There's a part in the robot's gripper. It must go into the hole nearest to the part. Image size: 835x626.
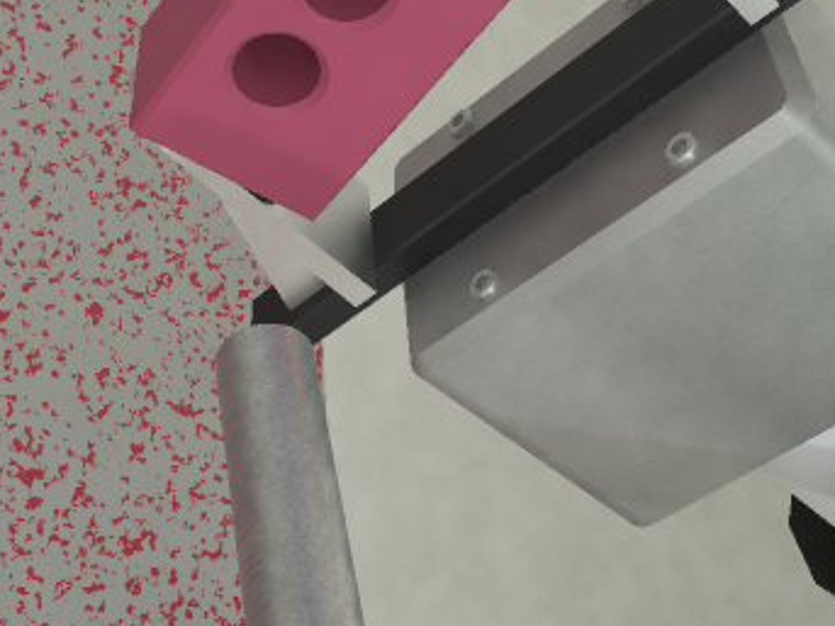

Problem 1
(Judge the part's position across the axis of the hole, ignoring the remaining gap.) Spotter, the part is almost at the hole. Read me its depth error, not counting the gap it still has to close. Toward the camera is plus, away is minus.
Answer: -2.4 mm
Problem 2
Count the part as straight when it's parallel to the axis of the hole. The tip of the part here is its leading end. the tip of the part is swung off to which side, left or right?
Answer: left
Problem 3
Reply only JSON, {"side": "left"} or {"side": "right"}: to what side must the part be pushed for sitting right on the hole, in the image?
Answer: {"side": "right"}
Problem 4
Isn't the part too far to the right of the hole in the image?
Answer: No
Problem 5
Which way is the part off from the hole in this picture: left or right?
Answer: left
